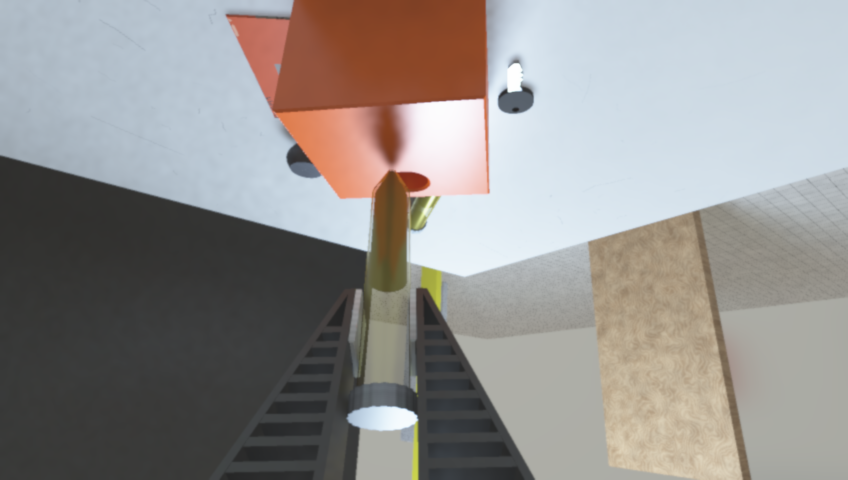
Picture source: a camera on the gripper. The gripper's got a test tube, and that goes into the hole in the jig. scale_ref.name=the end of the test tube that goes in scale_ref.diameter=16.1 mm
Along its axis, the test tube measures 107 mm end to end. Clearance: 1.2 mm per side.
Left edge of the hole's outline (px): (388, 180)
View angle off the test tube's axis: 40.8 deg
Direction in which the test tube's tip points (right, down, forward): [-0.02, -0.76, 0.65]
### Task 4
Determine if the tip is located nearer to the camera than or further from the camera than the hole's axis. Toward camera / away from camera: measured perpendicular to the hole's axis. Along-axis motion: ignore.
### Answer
Nearer
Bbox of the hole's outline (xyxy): [389, 172, 428, 191]
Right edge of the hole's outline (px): (428, 183)
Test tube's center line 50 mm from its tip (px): (388, 261)
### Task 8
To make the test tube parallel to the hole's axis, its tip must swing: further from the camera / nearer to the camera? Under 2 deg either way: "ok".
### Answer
Nearer
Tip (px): (392, 172)
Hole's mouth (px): (408, 182)
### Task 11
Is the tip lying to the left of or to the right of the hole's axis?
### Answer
Left
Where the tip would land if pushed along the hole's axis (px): (392, 168)
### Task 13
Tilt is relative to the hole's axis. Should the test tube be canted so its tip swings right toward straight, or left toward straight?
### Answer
Right
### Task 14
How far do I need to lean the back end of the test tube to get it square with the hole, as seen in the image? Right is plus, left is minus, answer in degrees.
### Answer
-1.9°
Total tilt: 20.4 deg
